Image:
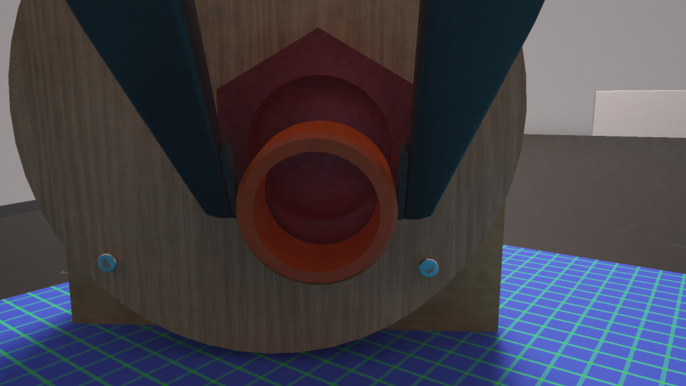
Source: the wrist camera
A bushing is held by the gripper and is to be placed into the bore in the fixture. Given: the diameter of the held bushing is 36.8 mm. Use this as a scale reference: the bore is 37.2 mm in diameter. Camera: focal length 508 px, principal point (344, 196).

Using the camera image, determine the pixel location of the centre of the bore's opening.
(318, 149)
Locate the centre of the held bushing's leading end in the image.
(321, 192)
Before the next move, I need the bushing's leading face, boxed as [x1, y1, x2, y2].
[249, 121, 393, 258]
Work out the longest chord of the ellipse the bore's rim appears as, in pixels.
146 px
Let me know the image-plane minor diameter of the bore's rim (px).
143 px
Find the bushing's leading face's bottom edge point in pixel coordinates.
(322, 258)
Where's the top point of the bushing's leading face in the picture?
(319, 120)
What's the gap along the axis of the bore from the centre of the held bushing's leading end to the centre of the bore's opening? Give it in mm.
Hard to tell from nearly end-on: roughly 0 to 12 mm. A side view would settle it.
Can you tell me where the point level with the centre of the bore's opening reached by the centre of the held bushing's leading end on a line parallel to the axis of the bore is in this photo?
(322, 190)
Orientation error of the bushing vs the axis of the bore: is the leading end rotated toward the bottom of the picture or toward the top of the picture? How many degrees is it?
Up, 8°
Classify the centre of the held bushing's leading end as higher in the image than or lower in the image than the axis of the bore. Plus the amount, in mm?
Lower, 10.7 mm
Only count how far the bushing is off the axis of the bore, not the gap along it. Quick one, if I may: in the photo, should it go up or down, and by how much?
Up, 10.7 mm
